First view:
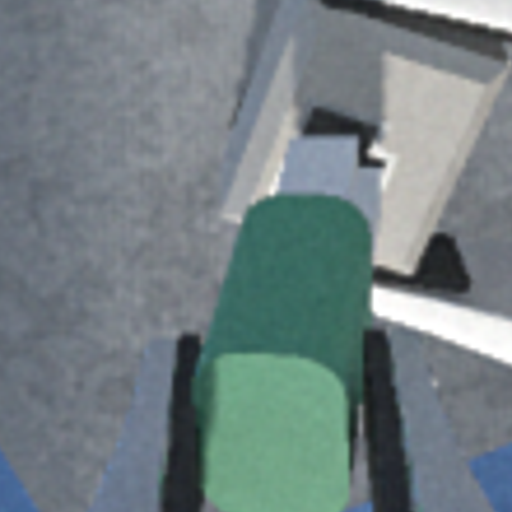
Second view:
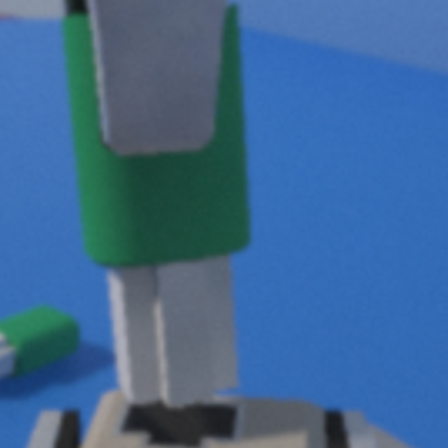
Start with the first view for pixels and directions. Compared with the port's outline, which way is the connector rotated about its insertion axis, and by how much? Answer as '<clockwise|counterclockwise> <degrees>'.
counterclockwise 23
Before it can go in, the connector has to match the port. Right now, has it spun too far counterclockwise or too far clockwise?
counterclockwise
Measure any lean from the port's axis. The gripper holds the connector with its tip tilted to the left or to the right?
The tip is tilted to the right.
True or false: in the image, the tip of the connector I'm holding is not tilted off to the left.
True
